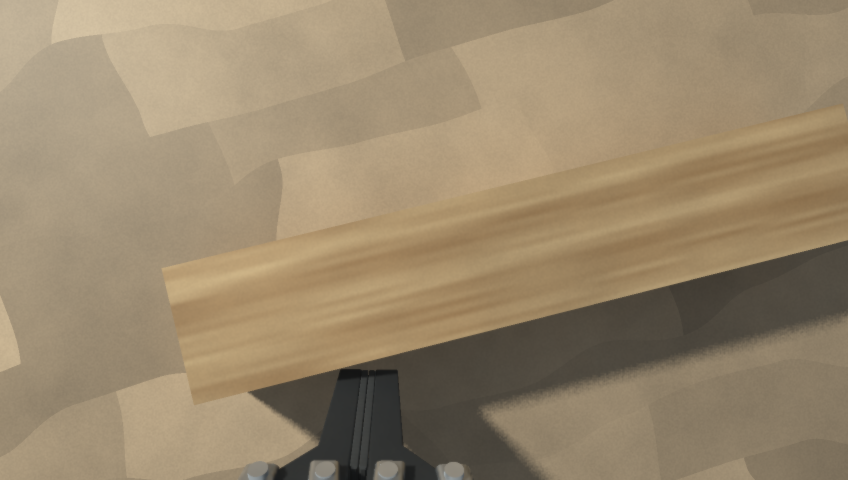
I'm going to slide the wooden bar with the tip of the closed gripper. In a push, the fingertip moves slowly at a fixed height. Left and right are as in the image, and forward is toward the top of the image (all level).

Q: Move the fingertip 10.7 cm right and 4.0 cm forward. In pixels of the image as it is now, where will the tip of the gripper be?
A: (716, 261)

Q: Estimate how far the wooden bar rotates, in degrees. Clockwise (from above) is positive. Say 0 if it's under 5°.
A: 0

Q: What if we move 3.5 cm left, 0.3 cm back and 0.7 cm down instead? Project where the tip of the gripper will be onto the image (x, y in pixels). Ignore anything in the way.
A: (259, 398)

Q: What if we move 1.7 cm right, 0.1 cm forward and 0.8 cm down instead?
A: (424, 384)
